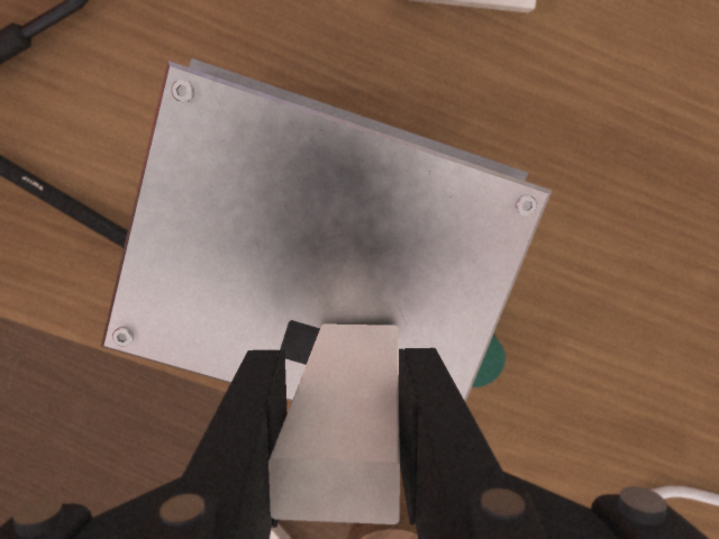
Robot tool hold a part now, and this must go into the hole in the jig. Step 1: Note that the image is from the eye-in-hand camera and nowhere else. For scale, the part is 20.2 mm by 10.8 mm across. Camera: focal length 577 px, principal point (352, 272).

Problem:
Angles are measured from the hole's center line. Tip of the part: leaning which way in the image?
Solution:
Right
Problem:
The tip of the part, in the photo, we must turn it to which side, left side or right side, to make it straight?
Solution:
left
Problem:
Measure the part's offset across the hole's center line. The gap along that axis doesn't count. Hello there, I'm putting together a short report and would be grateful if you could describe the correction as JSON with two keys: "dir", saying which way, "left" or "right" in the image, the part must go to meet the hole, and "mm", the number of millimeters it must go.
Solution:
{"dir": "left", "mm": 10.4}
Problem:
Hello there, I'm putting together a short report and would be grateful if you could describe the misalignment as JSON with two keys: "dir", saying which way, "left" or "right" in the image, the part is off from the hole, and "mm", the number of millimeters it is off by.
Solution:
{"dir": "right", "mm": 10.4}
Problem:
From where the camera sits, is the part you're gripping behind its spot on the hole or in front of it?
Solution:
In front
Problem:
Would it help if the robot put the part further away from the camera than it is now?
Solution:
Yes
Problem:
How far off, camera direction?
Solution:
2.2 mm too close to the camera.
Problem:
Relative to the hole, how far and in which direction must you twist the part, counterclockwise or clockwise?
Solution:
Twist it 18° clockwise.
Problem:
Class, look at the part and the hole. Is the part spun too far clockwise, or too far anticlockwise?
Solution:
anticlockwise
